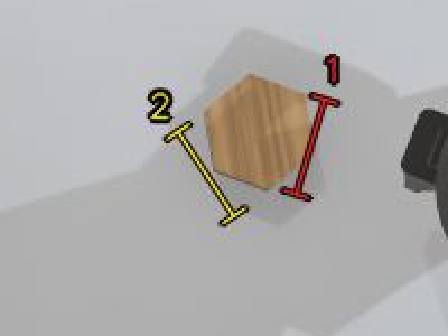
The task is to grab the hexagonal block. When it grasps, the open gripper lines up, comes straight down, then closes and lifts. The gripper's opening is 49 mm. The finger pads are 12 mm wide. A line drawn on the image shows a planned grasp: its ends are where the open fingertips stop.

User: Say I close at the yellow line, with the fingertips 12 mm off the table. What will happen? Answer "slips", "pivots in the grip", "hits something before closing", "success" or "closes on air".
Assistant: slips
